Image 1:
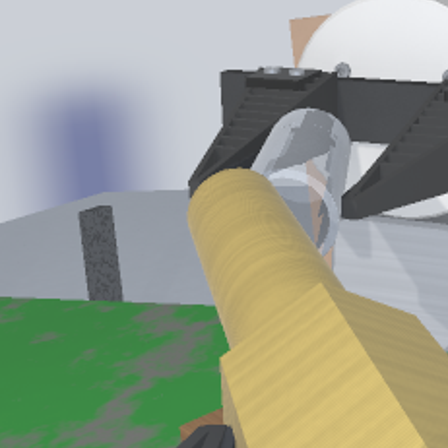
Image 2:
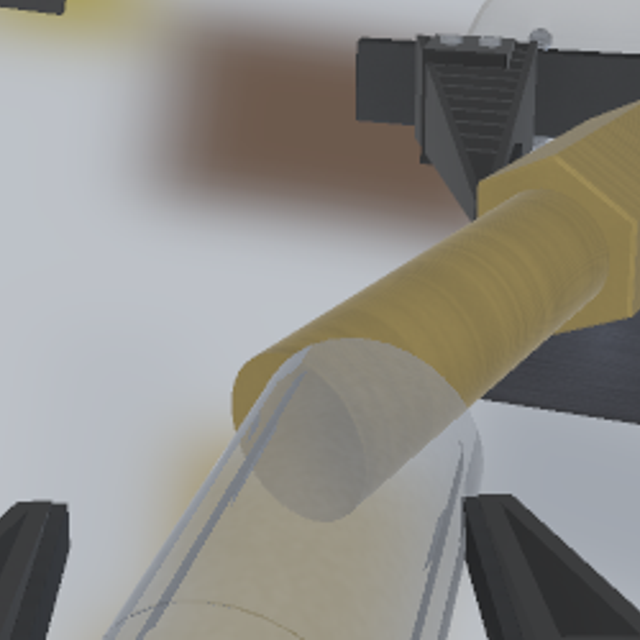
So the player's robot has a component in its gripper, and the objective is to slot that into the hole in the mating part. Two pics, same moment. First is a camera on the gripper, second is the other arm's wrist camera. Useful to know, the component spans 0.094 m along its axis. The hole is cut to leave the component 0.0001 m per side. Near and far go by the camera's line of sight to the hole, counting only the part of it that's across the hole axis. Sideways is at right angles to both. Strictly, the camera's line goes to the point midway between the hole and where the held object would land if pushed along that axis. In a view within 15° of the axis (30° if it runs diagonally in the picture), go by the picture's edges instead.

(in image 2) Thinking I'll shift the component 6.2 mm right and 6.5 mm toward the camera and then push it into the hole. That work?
No. Tilt the component's tail end 19.3 deg left and 9.9 deg away from the camera, pivoting on its tip. Then make that move, and push it straight in.
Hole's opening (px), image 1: (284,220)
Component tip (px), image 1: (234,212)
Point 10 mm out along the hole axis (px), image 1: (276,243)
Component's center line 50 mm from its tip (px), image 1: (310,362)
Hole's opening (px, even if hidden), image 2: (367,445)
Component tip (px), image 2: (294,437)
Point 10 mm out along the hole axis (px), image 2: (391,388)
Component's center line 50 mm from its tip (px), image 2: (533,260)
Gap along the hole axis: 4.6 mm
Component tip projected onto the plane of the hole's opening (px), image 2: (279,464)
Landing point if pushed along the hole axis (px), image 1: (239,203)
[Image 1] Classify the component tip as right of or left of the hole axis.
Left
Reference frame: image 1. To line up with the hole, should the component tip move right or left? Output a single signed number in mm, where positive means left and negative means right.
-9.0
